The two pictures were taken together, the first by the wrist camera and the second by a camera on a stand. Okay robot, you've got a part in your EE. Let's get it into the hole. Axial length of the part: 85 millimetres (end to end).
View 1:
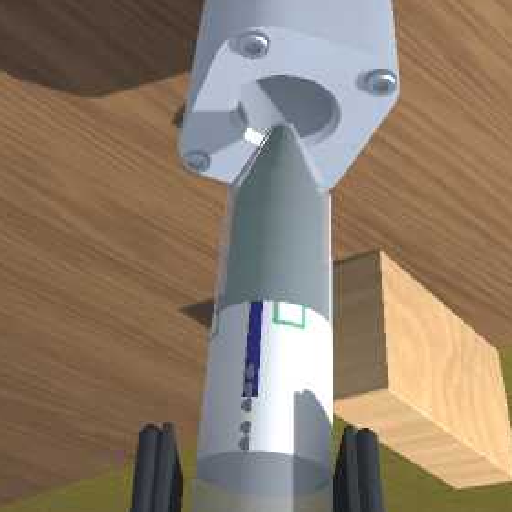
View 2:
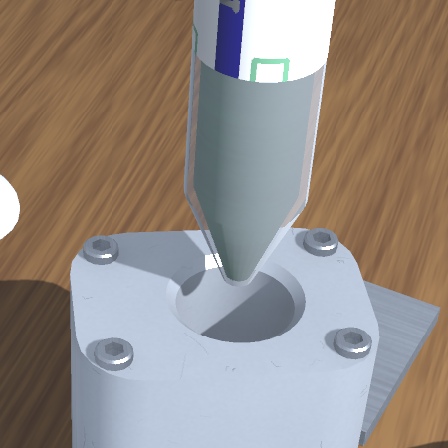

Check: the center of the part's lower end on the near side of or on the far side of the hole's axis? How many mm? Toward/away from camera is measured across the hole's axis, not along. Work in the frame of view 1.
0.1 mm to the near side
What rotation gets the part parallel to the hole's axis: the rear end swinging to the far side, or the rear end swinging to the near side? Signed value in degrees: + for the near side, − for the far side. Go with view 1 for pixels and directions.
0
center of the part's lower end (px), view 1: [282, 129]
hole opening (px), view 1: [284, 114]
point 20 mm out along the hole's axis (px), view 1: [280, 195]
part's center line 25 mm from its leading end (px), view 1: [276, 237]
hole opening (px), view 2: [236, 296]
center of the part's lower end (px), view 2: [237, 276]
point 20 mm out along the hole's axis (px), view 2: [245, 197]
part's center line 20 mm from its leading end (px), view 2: [247, 175]
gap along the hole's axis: 3.9 mm
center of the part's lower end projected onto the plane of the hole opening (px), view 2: [235, 295]
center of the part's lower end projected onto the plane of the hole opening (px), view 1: [283, 114]
